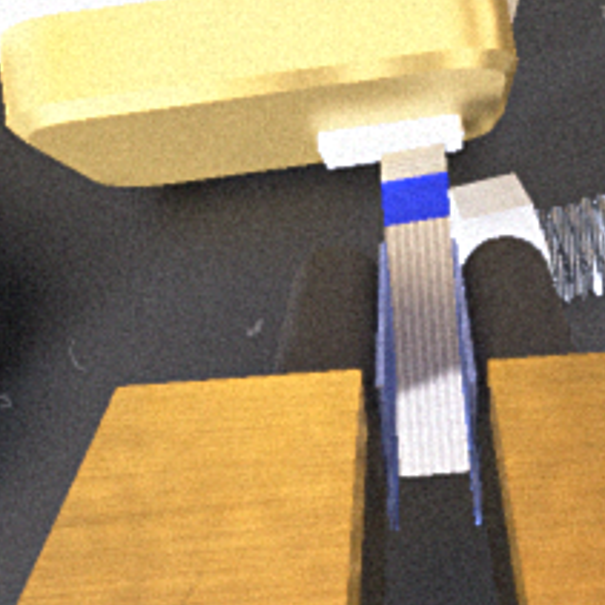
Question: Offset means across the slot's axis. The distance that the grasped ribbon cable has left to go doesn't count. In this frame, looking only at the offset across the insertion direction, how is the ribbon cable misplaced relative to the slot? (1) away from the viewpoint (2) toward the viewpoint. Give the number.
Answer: 2
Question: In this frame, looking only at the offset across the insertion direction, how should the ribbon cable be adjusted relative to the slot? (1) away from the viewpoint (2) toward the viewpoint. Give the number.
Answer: 1
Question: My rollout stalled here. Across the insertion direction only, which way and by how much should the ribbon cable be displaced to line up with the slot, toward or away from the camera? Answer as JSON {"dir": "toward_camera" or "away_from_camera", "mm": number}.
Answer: {"dir": "away_from_camera", "mm": 17.4}
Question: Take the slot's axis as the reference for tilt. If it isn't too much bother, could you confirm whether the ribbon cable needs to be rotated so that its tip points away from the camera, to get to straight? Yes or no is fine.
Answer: No
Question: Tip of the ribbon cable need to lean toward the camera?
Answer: Yes
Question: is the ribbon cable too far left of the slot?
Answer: no
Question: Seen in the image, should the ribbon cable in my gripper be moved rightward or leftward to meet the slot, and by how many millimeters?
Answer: Leftward, 2.7 mm
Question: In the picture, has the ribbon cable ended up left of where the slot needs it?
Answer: No
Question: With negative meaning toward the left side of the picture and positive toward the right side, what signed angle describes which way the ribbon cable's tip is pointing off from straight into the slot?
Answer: +5°
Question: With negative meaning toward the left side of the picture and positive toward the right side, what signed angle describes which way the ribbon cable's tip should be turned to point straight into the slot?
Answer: -5°
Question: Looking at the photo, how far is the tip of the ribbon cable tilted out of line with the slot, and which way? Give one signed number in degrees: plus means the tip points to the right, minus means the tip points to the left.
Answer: 5°
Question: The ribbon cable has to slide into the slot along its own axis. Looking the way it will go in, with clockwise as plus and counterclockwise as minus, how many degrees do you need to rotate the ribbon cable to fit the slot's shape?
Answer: +18°
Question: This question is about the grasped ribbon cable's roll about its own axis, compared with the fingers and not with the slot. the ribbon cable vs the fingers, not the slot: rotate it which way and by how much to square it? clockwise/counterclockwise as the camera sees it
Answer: clockwise, 18°
